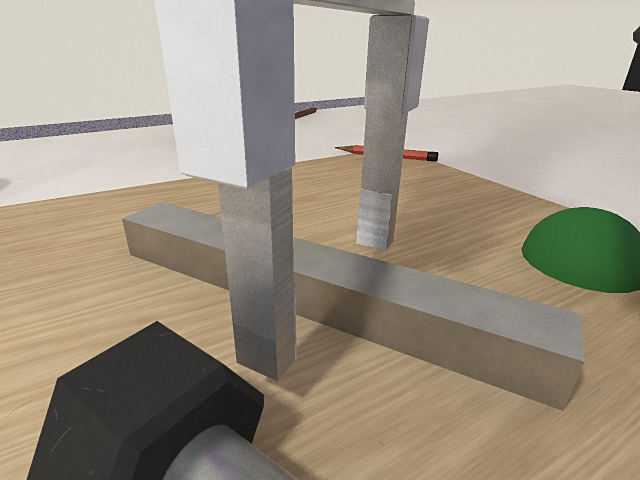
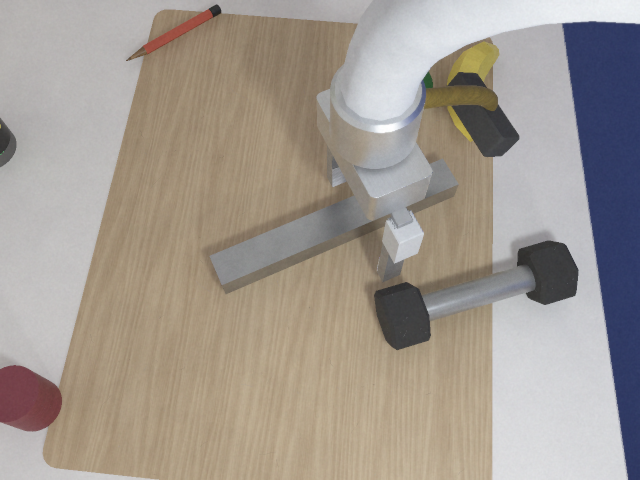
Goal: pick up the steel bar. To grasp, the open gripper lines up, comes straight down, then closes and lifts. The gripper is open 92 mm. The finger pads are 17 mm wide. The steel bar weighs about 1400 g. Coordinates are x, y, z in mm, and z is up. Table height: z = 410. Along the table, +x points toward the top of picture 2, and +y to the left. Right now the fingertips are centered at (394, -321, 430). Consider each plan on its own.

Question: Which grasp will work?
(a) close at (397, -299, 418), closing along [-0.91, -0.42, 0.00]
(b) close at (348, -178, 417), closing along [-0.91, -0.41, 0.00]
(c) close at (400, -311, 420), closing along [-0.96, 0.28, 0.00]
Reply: (a)

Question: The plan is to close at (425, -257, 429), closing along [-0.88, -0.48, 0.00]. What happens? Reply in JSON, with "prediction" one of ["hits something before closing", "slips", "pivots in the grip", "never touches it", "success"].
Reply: {"prediction": "hits something before closing"}

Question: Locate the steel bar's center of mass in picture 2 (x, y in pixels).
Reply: (336, 225)

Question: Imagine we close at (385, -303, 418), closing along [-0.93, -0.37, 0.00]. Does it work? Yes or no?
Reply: Yes

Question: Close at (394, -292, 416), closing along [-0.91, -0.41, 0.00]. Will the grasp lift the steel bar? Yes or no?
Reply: Yes

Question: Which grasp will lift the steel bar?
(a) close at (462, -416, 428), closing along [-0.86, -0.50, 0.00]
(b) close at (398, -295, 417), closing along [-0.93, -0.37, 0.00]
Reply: (b)

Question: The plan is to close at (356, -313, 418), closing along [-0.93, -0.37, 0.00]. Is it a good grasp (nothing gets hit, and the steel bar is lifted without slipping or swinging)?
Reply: No

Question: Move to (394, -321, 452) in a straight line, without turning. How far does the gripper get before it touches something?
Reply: All the way

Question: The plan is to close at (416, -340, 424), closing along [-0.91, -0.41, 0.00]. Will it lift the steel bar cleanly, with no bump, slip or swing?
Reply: No

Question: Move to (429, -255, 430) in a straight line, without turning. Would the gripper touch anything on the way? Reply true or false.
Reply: true

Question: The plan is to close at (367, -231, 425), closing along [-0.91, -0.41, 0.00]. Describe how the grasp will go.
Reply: It swings in the fingers, since they grip too far from its center of mass.
